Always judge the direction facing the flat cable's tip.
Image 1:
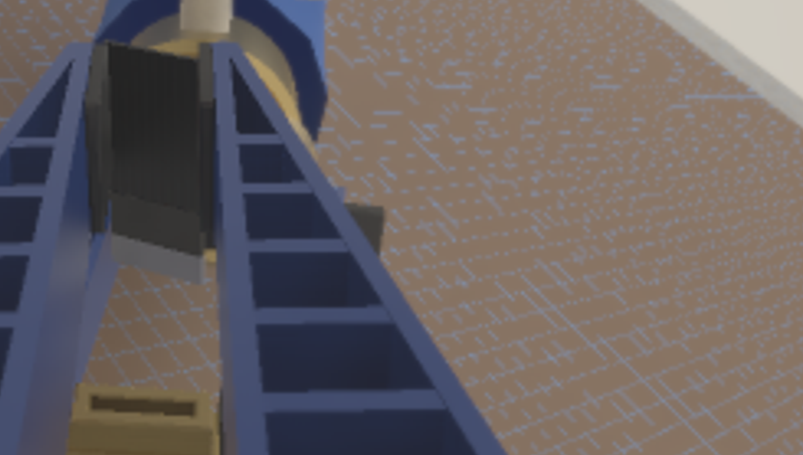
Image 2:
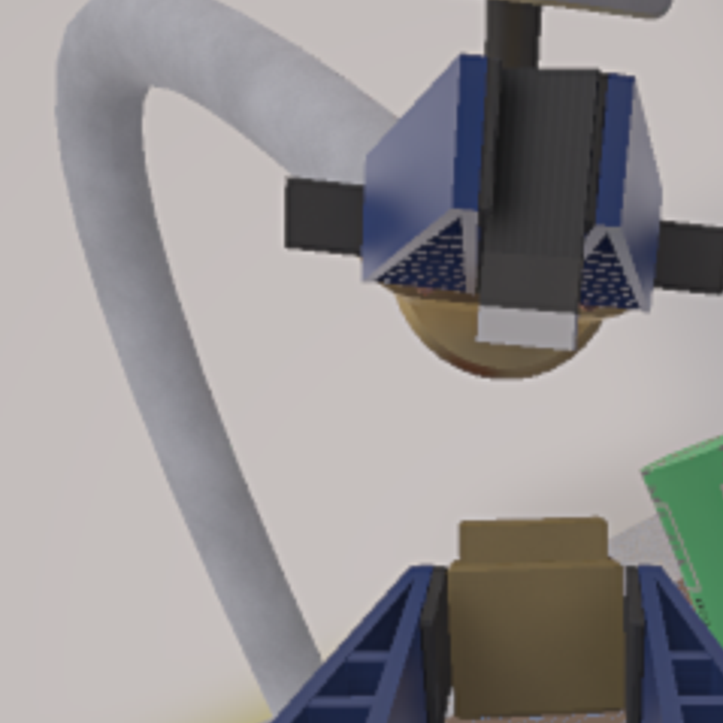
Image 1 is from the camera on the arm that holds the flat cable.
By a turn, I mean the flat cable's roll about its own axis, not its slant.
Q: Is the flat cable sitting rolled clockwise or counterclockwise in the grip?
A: counterclockwise
